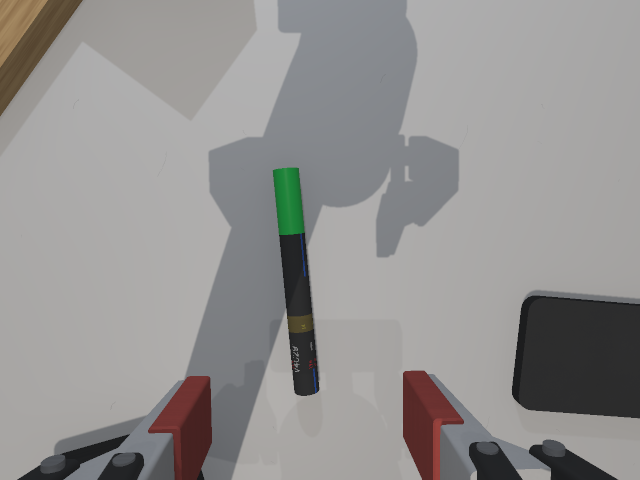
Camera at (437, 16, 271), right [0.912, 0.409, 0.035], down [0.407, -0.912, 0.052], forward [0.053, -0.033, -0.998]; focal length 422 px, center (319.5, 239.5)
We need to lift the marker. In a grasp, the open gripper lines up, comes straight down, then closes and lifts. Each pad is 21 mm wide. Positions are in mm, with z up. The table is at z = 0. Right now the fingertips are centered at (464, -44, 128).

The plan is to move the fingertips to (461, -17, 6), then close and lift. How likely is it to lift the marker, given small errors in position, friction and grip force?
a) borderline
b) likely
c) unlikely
b

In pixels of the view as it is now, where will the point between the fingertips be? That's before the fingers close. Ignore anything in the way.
(318, 281)

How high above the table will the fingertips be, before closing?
6 mm

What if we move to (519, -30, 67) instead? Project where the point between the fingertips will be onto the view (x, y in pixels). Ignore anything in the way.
(418, 370)

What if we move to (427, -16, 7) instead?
(269, 257)
